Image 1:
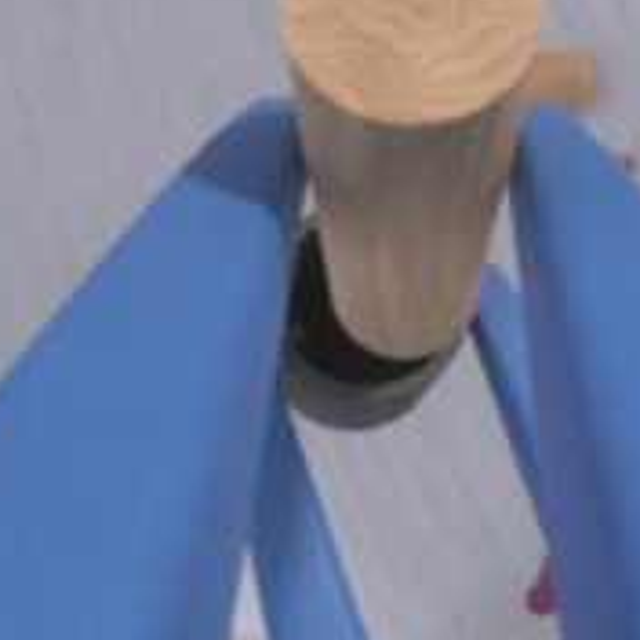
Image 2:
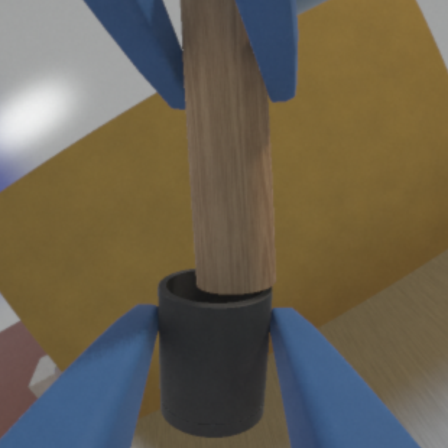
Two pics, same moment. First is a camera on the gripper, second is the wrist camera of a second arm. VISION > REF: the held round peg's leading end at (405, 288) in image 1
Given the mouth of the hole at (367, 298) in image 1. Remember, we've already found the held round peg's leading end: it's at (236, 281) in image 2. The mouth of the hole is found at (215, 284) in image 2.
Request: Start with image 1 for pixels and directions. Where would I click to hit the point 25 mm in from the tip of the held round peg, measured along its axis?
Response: (406, 243)
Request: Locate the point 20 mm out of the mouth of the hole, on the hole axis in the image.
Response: (376, 267)
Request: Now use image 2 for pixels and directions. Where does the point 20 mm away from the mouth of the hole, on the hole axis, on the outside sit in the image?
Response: (216, 218)
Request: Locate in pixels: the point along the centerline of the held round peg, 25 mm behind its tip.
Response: (232, 197)
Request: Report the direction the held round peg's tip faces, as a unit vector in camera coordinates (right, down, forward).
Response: [0.06, 0.99, 0.15]
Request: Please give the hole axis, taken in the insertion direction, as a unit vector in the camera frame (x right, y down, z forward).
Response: [-0.02, 0.98, 0.20]
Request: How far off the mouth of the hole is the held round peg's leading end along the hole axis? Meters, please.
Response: 0.0012 m
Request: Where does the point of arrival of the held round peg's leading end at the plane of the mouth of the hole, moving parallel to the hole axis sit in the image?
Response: (236, 285)
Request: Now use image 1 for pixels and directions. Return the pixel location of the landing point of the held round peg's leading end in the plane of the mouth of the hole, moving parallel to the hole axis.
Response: (404, 289)
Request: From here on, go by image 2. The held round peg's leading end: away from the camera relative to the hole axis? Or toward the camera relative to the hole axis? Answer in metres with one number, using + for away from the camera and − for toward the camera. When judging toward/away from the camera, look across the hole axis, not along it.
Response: -0.0004
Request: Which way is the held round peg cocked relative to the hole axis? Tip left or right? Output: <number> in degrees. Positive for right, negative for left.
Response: +5
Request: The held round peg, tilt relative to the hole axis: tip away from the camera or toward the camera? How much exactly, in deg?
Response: toward, 3 degrees
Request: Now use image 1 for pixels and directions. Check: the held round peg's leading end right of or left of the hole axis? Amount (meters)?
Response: right, 0.0060 m
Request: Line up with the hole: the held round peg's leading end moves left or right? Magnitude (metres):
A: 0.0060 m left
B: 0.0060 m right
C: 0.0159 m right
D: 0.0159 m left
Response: A
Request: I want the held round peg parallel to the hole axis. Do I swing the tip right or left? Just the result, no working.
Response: left
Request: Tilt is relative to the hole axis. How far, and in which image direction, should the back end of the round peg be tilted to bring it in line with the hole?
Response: 5° to the right
